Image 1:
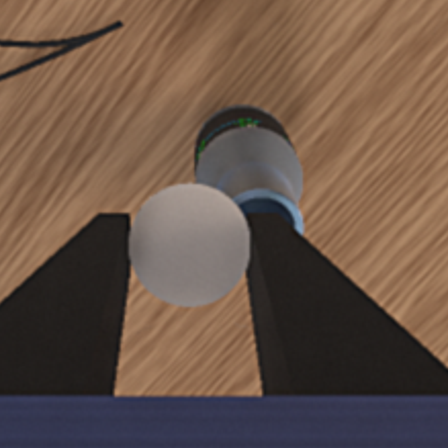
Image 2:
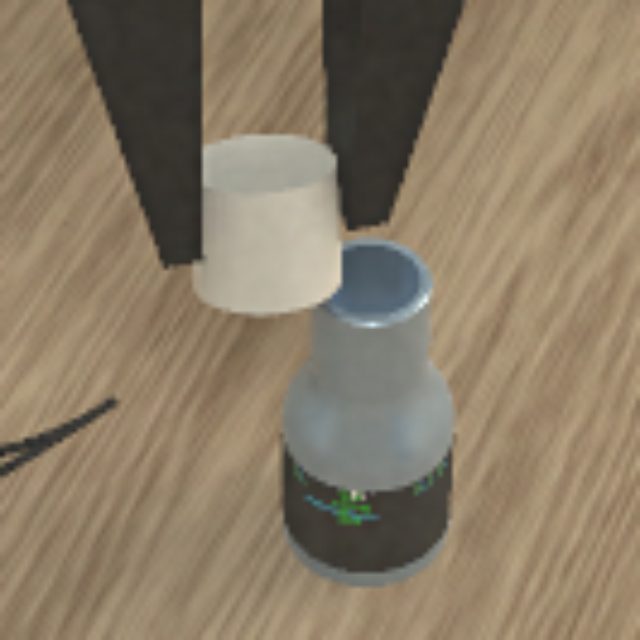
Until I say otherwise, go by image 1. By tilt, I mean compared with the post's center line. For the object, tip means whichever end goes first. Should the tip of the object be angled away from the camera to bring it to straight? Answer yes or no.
no

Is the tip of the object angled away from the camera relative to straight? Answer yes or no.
yes

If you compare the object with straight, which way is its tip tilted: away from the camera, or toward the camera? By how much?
Away from the camera, 20 degrees

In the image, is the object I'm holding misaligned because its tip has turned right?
No

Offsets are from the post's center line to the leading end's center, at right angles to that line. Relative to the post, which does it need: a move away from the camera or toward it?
away

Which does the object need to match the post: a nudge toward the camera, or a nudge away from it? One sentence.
It needs a nudge away from the camera.

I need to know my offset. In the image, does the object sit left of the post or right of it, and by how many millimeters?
Left of it, 17.3 mm

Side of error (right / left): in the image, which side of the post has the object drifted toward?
Left
